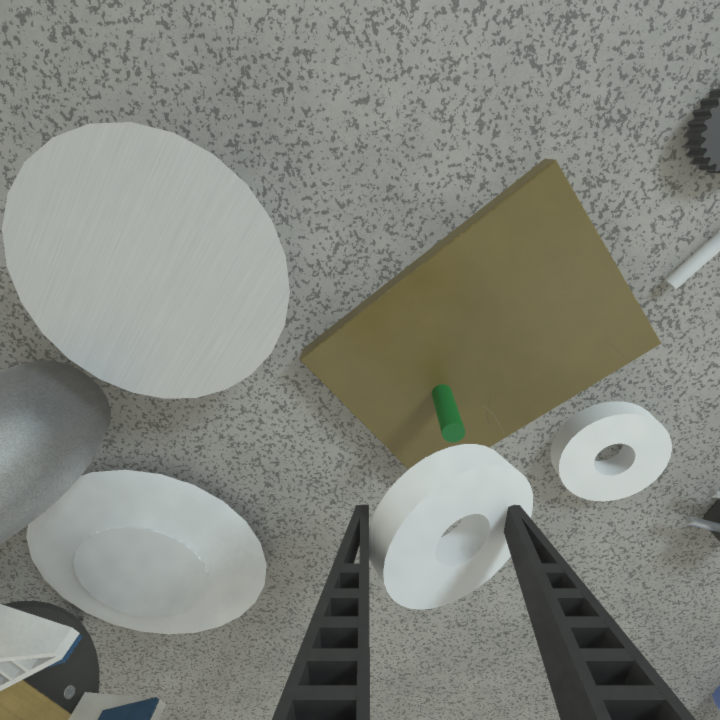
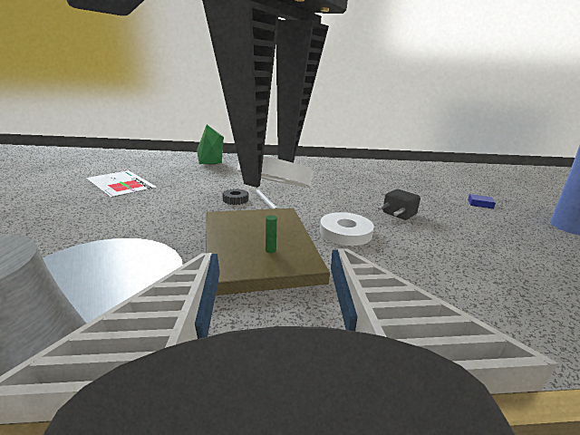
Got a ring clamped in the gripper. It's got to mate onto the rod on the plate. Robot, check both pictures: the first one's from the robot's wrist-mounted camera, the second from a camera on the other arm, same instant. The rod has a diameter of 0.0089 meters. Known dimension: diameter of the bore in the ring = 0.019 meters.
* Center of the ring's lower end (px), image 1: (442, 515)
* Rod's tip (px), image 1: (453, 433)
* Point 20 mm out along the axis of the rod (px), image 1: (464, 468)
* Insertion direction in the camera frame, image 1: [0.00, -0.44, 0.90]
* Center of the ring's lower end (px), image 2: (273, 179)
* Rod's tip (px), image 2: (271, 217)
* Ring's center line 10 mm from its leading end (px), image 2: (276, 165)
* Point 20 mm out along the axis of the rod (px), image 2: (272, 193)
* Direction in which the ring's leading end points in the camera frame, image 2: [-0.21, 0.98, 0.04]
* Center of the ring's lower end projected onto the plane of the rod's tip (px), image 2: (272, 223)
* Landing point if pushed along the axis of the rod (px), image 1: (428, 446)

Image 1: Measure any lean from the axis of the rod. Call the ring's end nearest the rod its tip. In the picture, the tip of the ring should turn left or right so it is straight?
right

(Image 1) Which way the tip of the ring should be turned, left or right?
It should be turned to the right.

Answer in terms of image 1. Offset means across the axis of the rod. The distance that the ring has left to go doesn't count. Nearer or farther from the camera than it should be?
farther

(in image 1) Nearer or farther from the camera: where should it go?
nearer

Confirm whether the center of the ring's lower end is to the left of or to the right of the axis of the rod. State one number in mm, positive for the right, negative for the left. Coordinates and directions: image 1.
-10.4

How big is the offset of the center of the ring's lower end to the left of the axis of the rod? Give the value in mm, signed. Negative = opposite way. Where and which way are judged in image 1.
+10.4

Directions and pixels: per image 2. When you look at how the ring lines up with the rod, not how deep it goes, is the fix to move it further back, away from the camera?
Yes

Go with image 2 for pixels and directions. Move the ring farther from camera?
Yes
